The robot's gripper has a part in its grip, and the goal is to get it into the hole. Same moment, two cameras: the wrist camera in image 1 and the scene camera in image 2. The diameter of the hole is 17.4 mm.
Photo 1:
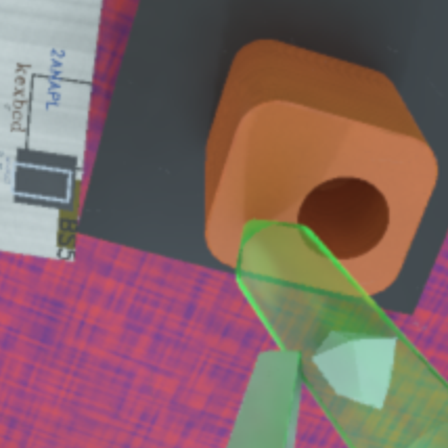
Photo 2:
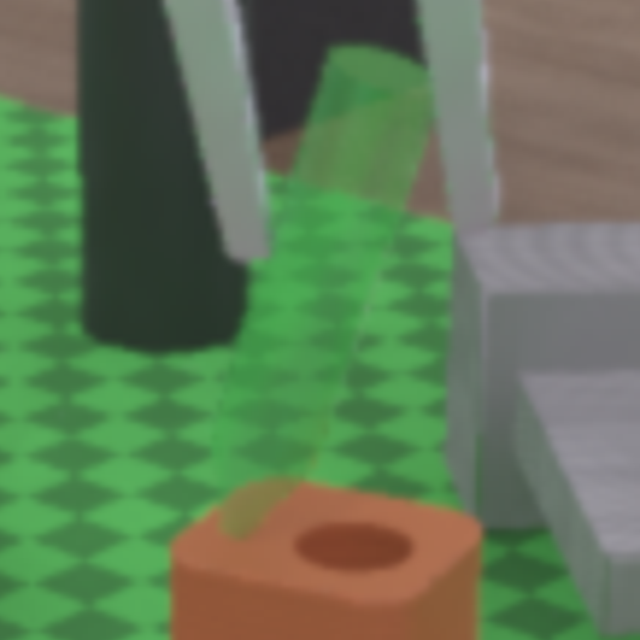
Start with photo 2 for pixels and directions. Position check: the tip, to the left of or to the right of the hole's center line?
Left
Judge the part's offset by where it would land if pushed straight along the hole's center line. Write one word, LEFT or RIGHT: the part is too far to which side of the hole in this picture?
LEFT
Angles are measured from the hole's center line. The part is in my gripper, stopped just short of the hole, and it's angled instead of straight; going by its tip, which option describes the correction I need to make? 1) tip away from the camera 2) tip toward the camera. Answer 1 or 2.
2
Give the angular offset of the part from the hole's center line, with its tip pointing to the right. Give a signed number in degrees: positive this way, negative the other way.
-16
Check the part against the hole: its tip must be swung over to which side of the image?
Right
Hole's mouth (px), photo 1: (343, 219)
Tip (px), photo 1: (253, 228)
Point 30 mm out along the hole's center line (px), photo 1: (368, 301)
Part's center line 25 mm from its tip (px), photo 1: (302, 294)
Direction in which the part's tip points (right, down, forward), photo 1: [-0.44, -0.29, 0.85]
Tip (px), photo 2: (234, 532)
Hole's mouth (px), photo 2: (353, 546)
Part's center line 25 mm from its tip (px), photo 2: (285, 378)
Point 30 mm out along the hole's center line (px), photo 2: (358, 349)
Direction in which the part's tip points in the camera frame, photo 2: [-0.29, 0.86, 0.42]
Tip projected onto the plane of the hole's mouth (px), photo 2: (234, 541)
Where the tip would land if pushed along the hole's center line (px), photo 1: (252, 225)
